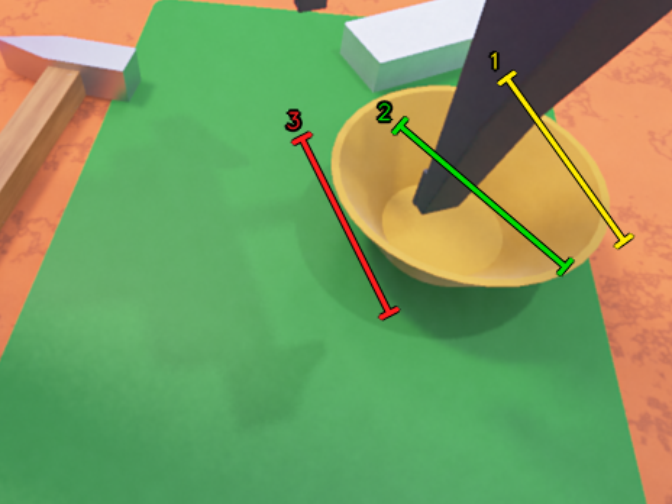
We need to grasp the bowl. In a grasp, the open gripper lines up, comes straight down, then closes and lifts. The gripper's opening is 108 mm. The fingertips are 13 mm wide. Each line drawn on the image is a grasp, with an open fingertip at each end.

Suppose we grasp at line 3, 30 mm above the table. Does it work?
No
